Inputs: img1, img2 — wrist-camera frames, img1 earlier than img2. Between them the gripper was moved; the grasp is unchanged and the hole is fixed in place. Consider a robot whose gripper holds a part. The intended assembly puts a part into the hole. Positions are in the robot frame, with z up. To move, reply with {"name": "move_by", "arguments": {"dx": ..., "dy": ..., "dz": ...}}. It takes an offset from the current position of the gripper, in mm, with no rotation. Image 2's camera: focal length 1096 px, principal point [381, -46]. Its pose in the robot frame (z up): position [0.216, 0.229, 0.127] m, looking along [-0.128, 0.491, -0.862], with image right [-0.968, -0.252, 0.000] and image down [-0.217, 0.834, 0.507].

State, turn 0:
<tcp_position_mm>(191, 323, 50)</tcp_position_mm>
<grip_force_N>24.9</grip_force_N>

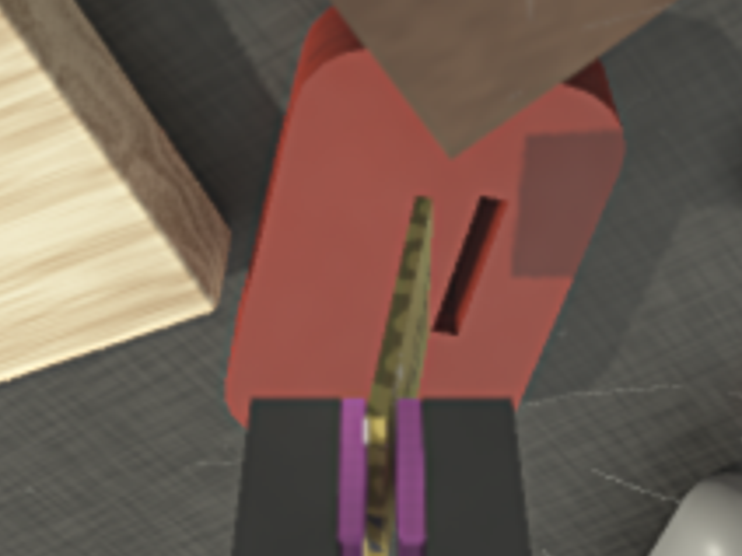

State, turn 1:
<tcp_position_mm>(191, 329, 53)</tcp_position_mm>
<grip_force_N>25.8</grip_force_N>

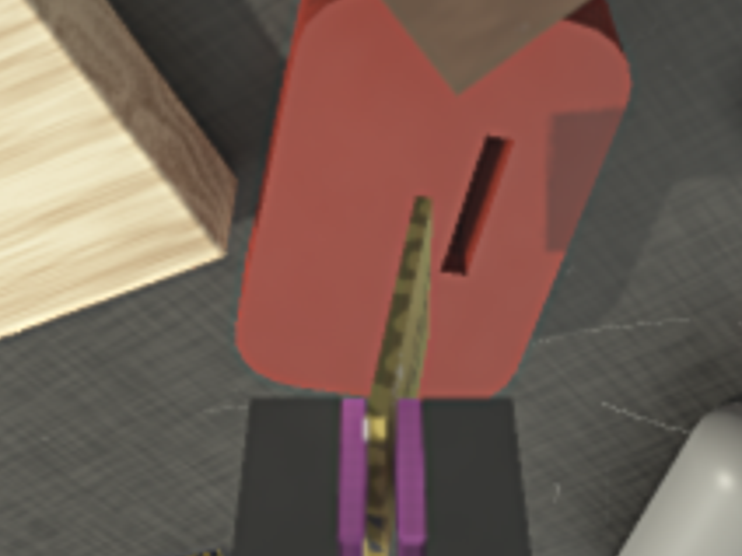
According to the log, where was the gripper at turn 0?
(191, 323, 50)
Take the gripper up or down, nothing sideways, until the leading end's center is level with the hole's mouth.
{"name": "move_by", "arguments": {"dx": 0, "dy": 0, "dz": -14}}
